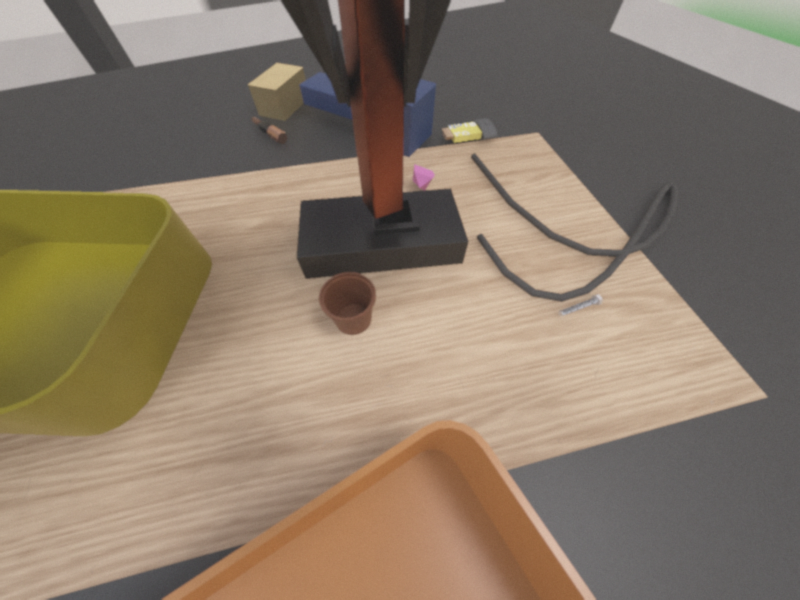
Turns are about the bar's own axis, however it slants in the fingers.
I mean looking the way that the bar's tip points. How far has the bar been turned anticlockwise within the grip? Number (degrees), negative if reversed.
27

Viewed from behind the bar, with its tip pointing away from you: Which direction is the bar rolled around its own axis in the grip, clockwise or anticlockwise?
anticlockwise

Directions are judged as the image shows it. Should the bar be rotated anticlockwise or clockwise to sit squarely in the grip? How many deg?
clockwise, 27 degrees
